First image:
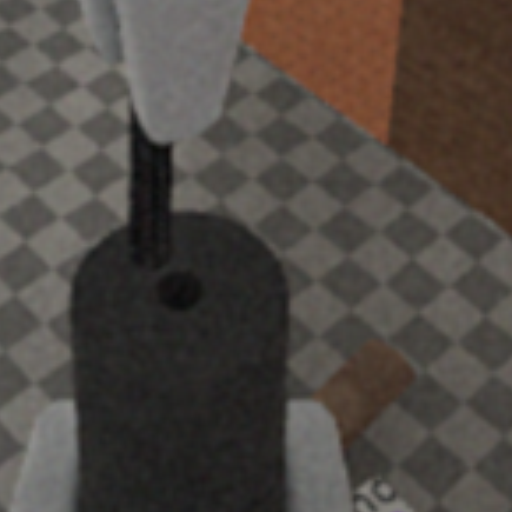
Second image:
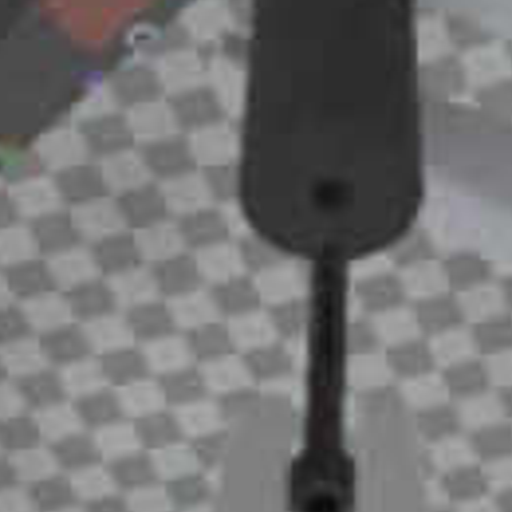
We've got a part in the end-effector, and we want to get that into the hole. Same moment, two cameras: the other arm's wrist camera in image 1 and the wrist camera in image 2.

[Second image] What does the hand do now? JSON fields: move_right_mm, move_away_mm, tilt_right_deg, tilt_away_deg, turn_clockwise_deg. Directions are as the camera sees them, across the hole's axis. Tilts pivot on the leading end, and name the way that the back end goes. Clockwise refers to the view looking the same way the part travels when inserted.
{"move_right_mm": 0.0, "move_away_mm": -2.1, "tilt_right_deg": 1, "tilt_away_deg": 2, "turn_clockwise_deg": 0}

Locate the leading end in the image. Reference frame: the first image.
[149, 255]

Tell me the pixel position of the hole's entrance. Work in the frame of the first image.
[179, 290]

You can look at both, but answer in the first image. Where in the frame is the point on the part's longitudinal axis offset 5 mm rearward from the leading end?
[150, 198]

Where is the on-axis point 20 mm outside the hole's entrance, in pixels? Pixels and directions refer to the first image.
[174, 64]

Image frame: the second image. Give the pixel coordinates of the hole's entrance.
[330, 195]

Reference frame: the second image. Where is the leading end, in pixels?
[329, 256]

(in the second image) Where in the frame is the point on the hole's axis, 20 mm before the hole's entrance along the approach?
[328, 409]

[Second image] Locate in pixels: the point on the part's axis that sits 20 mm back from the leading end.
[322, 476]

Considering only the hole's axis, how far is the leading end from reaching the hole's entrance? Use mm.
4.2 mm

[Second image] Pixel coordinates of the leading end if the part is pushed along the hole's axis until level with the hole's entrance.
[330, 215]

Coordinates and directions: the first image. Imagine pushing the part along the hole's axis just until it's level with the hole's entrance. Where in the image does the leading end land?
[150, 300]

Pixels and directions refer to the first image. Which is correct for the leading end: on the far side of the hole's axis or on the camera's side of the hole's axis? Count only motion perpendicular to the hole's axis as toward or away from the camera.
Camera's side

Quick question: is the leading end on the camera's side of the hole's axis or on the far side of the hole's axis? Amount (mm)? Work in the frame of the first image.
Camera's side, 0.7 mm
